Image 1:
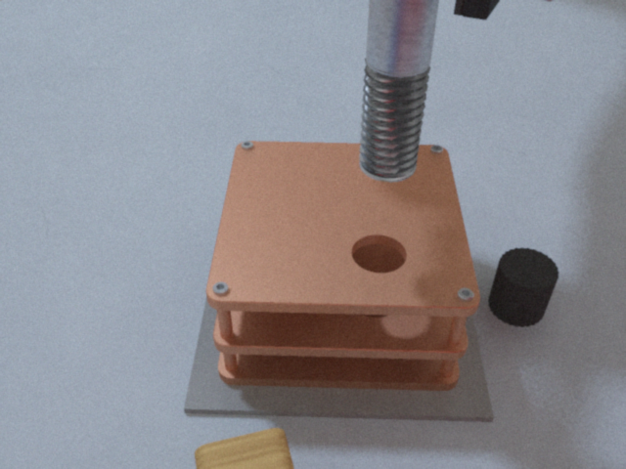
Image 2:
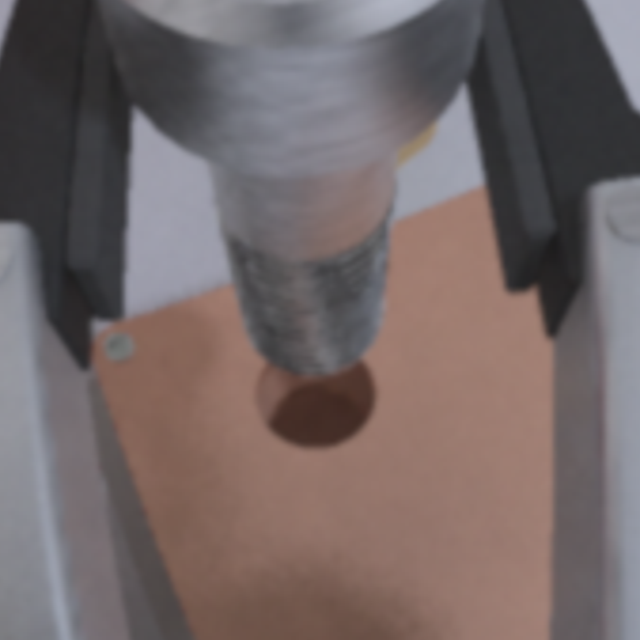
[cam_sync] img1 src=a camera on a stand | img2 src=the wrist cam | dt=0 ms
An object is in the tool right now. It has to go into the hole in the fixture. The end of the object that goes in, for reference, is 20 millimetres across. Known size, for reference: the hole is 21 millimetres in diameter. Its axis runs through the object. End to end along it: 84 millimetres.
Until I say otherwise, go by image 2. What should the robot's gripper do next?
Move the object 1 mm to the left and 1 mm further from the camera. Then push it straight in.
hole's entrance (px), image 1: (379, 253)
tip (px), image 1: (387, 166)
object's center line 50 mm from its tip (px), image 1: (401, 23)
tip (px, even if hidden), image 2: (312, 314)
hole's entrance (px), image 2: (315, 393)
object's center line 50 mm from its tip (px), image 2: (300, 120)
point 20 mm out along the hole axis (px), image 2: (312, 354)
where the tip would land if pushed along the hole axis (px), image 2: (319, 399)
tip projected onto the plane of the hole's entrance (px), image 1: (378, 250)

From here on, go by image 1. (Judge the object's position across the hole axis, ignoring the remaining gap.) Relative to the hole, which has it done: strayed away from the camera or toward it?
away

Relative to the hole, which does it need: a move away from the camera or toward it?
toward
